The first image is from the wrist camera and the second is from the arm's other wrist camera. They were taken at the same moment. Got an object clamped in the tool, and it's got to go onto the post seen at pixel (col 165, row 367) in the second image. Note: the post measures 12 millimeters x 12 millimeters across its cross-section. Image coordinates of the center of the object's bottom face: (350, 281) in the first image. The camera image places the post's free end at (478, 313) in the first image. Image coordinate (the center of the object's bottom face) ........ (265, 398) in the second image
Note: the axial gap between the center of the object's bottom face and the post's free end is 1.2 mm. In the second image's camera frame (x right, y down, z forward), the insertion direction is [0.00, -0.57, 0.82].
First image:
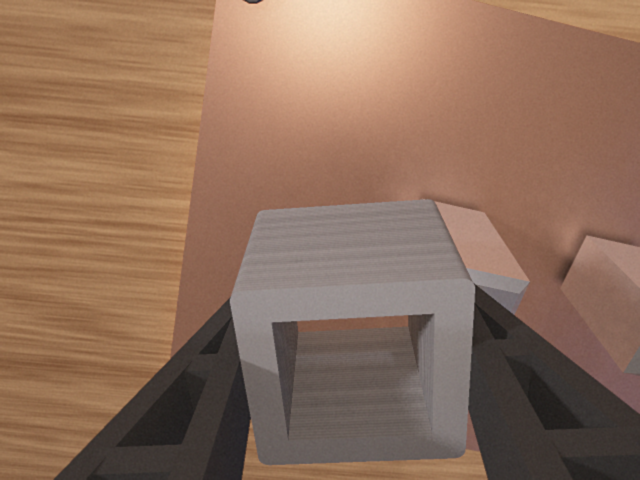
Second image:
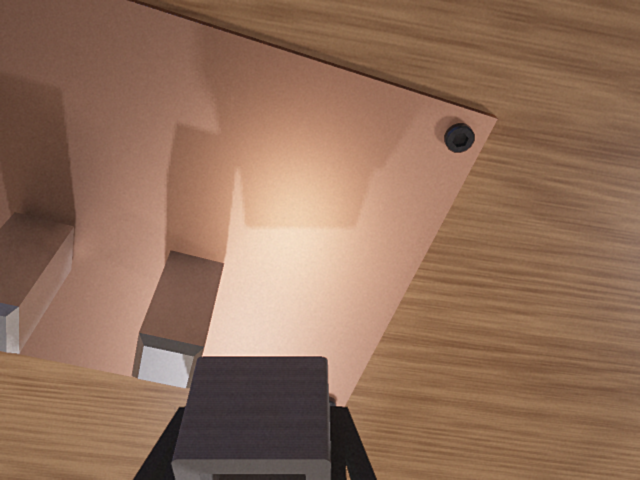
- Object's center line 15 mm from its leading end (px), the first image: (354, 348)
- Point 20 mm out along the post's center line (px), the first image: (522, 413)
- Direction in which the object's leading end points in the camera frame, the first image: [0.03, -0.44, 0.90]
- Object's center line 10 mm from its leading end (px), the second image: (261, 444)
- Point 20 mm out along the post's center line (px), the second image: (135, 466)
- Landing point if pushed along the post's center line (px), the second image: (266, 393)
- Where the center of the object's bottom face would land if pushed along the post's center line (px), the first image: (349, 277)
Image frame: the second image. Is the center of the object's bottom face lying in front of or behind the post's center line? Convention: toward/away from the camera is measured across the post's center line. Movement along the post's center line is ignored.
Behind
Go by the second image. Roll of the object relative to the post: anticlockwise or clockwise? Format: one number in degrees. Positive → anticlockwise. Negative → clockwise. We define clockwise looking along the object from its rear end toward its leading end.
17
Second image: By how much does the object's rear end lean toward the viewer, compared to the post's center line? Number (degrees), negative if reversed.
0
